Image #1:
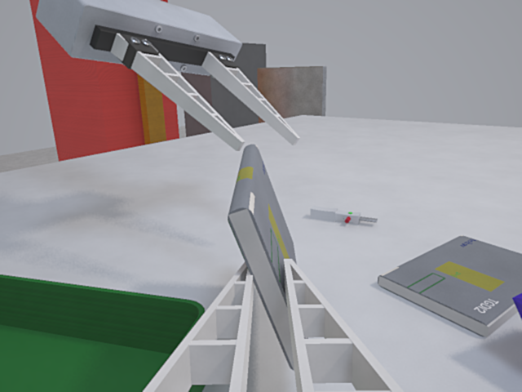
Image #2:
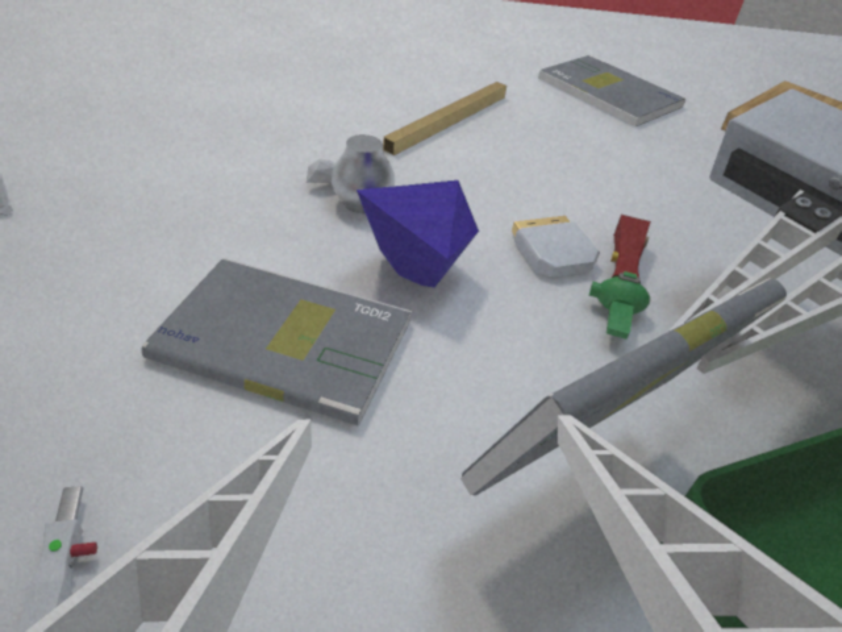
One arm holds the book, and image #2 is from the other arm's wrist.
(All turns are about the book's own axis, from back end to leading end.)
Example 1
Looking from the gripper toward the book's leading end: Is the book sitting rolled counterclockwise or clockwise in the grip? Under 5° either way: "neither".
Counterclockwise

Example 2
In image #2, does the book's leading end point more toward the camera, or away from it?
Toward
